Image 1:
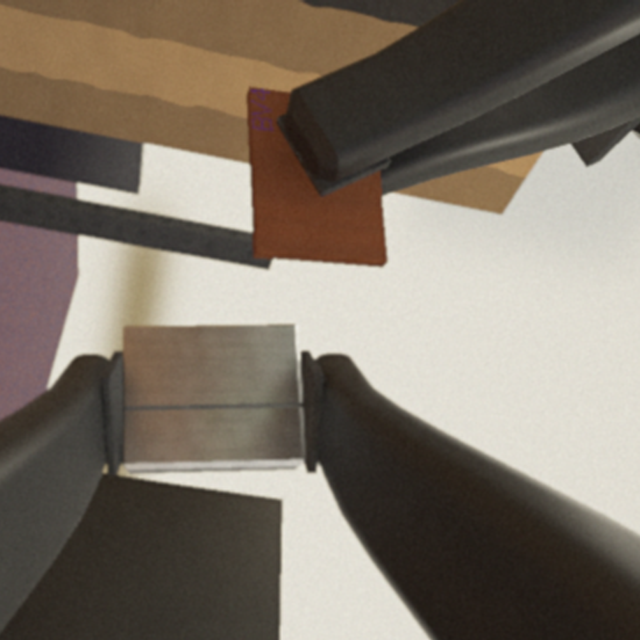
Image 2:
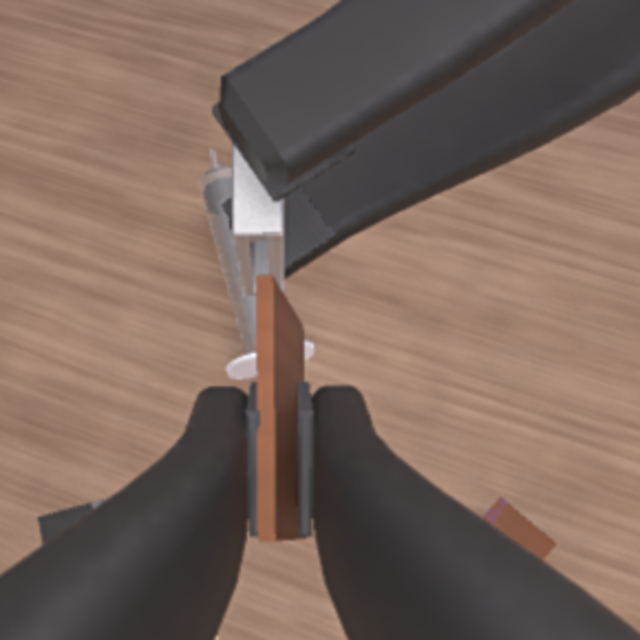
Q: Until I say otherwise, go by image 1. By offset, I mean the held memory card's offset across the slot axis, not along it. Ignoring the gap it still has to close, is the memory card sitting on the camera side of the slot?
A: Yes
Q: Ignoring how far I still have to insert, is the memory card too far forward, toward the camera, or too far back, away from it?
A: It's too far forward.
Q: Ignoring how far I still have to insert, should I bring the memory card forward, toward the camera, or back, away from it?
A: I should bring it back.
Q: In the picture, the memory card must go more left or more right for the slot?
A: More left
